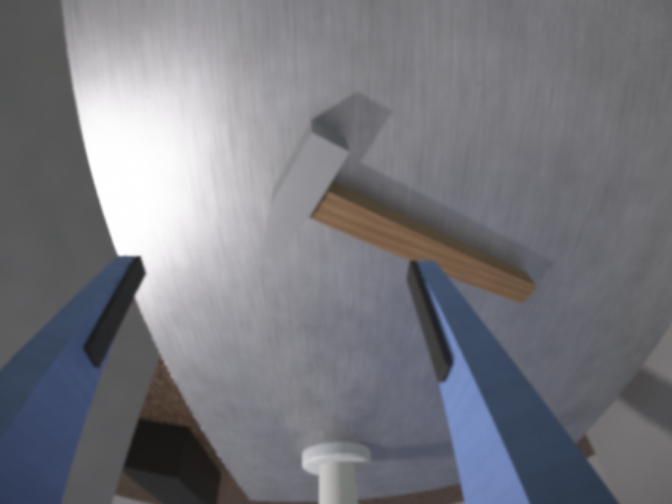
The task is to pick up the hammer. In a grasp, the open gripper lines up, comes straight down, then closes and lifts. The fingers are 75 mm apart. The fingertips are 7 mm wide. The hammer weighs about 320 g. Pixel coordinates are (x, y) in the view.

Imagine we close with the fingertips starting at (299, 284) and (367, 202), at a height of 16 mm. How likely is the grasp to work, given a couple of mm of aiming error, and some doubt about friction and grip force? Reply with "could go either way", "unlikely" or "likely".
could go either way
